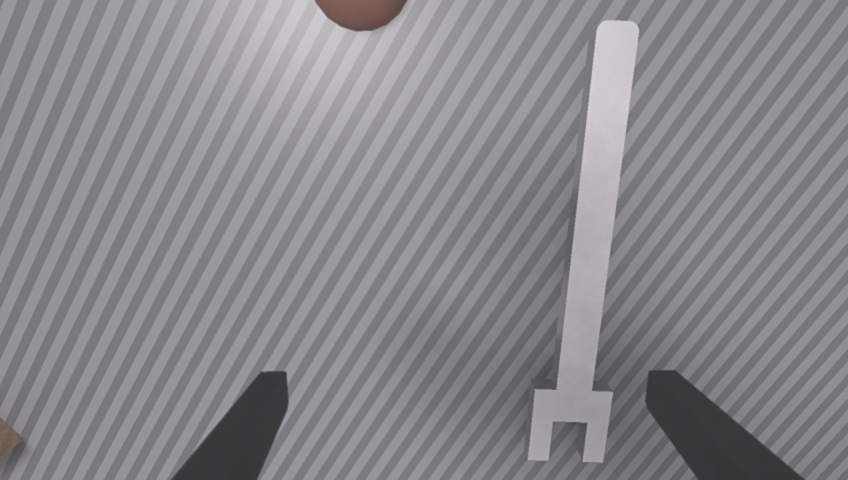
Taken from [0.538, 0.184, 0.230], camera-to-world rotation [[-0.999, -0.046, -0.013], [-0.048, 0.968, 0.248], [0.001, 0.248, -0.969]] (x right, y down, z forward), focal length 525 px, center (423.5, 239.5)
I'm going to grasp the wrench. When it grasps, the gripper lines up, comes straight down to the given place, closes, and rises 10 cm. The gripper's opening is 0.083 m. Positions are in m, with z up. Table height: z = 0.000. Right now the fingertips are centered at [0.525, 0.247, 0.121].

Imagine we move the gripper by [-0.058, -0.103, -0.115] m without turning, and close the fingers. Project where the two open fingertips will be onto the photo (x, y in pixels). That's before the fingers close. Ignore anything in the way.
[501, 10] and [711, 9]

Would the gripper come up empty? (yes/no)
yes

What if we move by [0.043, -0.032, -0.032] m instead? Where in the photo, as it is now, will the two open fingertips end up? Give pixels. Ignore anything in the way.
[156, 213] and [459, 212]

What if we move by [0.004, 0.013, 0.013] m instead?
[254, 472] and [645, 471]

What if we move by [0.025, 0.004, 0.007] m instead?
[166, 415] and [545, 414]

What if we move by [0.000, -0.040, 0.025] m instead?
[246, 249] and [746, 247]

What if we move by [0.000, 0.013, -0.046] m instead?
[323, 349] and [581, 348]

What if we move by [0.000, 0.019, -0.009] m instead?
[297, 434] and [620, 433]

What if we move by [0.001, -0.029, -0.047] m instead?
[323, 220] and [595, 220]

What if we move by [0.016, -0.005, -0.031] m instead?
[259, 310] and [549, 310]
